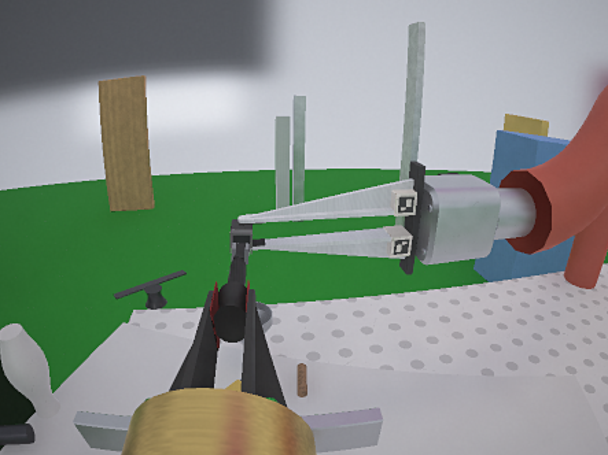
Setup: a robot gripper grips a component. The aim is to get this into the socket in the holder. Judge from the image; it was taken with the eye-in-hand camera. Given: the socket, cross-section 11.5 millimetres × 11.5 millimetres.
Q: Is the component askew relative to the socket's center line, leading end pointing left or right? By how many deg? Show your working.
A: Leading end at [240, 250]
50 mm back along its center line: [234, 295]
If it were straight, that would be at [239, 295]
The difference has a component of 4.3 px left
At about 2.01 px/mm, that's 4.3 / 2.01 = 2.1 mm
Its back end leans asin(2.1 / 50) = 2° that way, so its leading end points right
Final answer: 2 degrees right
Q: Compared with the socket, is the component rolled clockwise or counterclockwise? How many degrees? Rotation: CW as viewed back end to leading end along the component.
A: 2 degrees clockwise
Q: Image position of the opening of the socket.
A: [241, 243]
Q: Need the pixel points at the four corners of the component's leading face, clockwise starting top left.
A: [233, 242], [249, 243], [248, 257], [232, 256]
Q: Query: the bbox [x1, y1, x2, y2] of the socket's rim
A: [232, 235, 250, 252]
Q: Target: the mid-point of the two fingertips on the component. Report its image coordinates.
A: [234, 301]
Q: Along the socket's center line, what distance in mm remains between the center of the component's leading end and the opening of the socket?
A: 11.6 mm
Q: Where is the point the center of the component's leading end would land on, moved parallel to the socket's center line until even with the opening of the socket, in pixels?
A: [241, 241]
